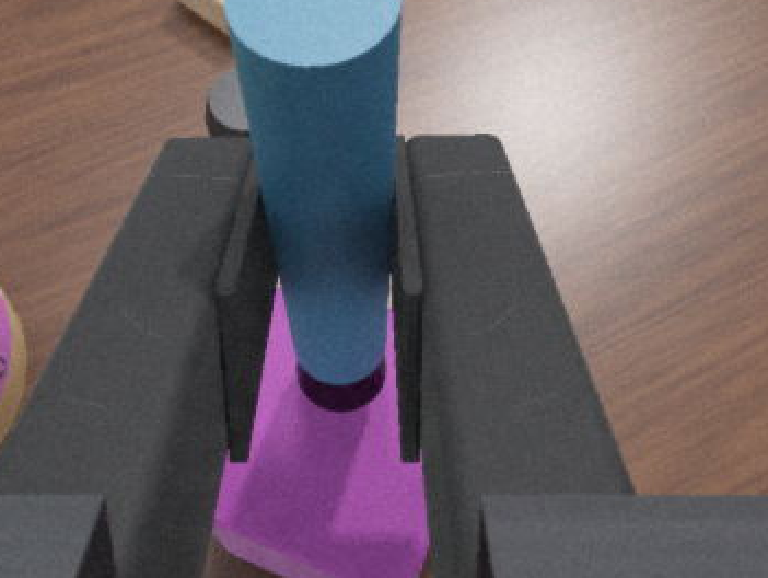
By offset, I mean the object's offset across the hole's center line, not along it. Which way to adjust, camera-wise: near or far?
Near.
